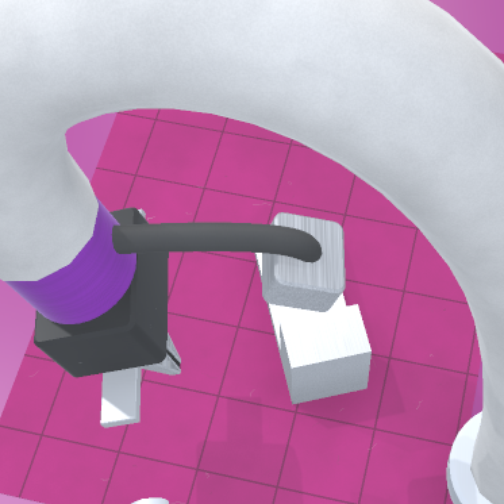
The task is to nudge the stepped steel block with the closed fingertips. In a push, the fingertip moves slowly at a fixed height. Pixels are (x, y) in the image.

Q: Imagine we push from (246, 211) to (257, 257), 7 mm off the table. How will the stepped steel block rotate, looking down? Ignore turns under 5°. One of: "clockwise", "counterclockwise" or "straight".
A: straight
